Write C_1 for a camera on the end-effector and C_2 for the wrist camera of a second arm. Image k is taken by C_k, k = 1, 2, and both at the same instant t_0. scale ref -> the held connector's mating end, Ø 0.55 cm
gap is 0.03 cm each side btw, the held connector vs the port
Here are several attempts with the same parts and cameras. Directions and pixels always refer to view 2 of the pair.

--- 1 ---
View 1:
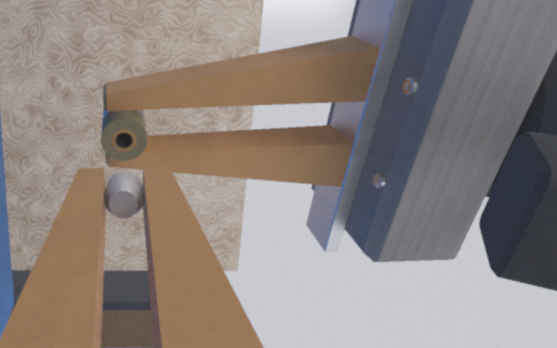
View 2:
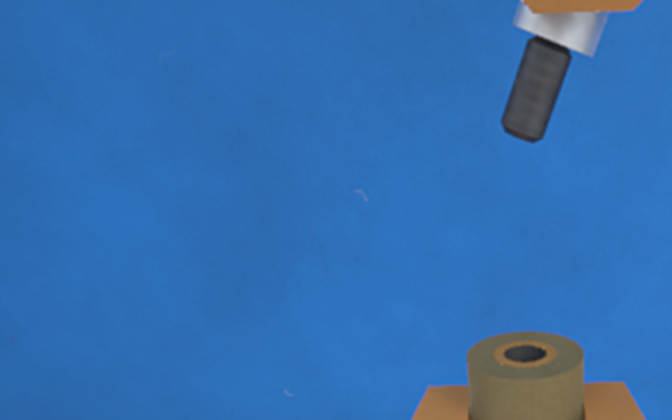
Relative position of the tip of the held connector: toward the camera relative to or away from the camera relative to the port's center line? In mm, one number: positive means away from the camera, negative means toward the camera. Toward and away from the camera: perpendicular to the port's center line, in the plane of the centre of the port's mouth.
0.1

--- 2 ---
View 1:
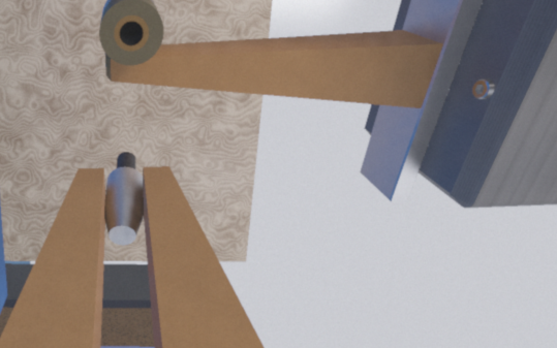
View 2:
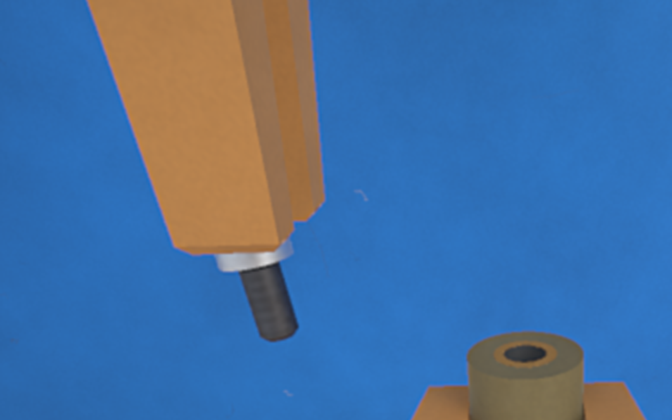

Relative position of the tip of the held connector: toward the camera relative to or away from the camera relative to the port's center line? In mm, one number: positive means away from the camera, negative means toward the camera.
7.9

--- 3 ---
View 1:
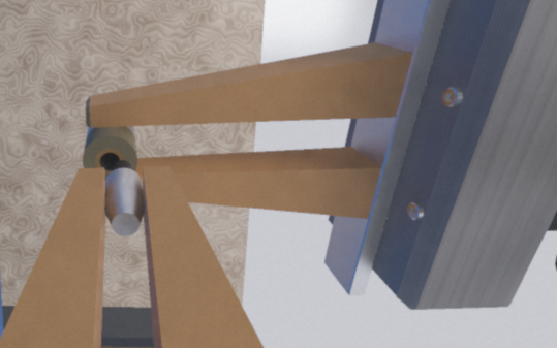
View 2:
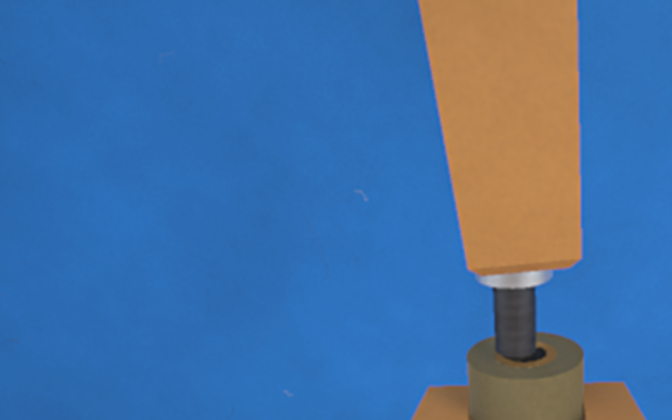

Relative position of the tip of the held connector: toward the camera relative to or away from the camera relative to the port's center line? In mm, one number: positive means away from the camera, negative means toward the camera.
-3.6

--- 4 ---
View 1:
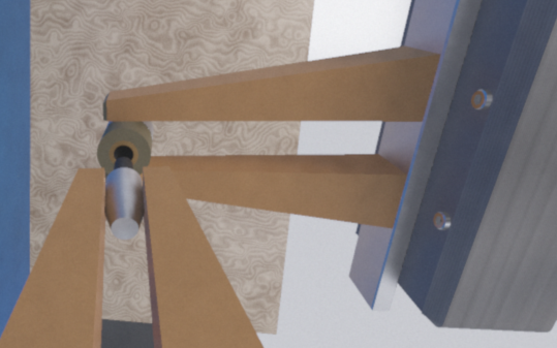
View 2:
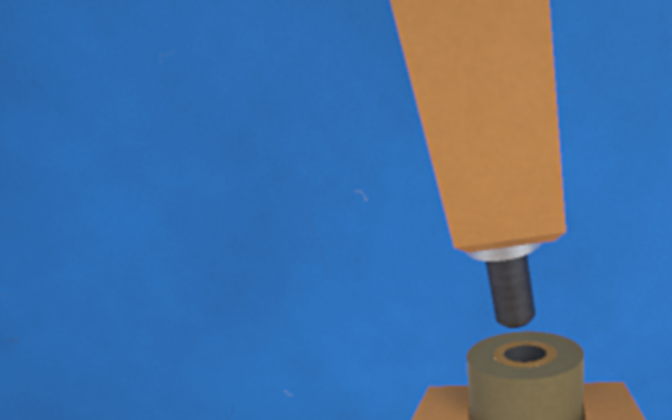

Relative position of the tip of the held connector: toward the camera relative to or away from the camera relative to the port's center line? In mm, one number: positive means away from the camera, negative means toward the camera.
-0.4

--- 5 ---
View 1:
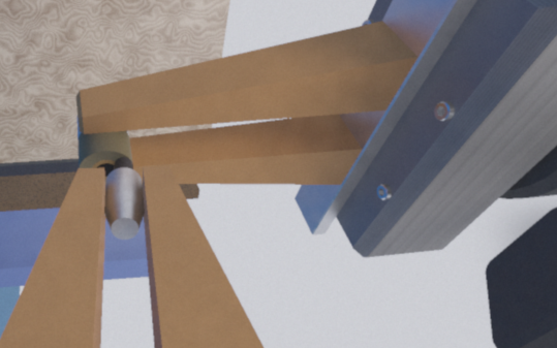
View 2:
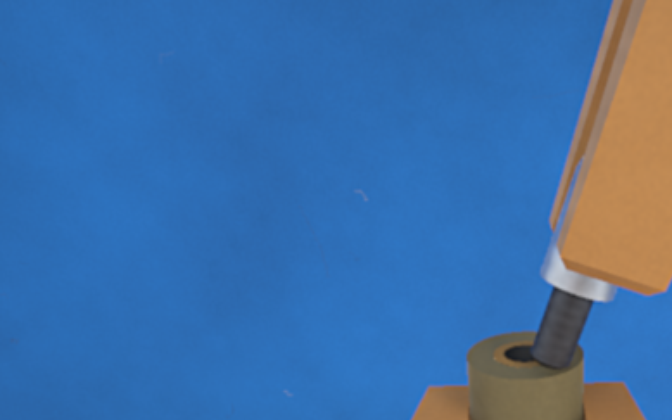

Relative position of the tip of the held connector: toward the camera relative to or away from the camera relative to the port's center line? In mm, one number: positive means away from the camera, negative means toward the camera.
-5.1
